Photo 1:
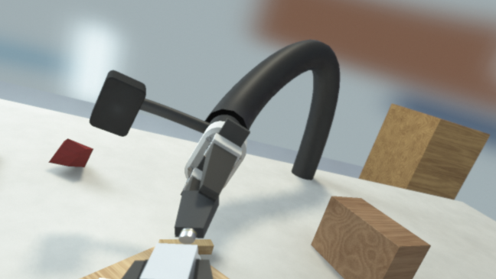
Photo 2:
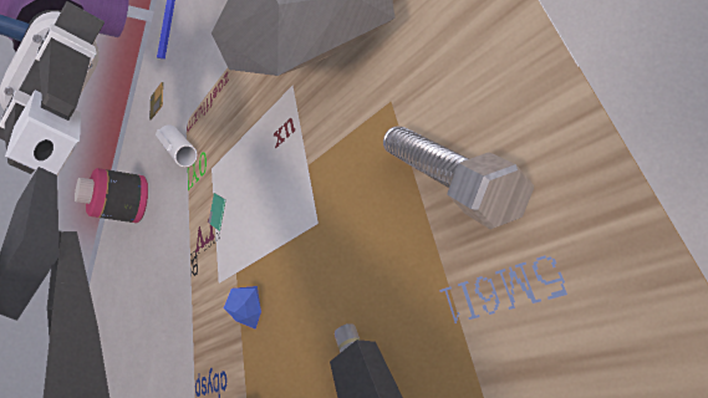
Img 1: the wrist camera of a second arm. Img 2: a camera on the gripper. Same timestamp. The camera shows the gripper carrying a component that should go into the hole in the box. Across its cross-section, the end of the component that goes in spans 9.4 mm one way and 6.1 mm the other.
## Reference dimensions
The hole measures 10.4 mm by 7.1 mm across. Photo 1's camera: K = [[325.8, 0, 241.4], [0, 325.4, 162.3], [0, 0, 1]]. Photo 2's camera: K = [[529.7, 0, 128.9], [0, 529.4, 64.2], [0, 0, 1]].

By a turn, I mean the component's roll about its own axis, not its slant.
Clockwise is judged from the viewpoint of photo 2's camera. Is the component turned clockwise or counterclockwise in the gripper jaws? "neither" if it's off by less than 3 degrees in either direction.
Clockwise
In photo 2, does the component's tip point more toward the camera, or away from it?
Away
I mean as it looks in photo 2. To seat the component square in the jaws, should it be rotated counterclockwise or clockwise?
Counterclockwise
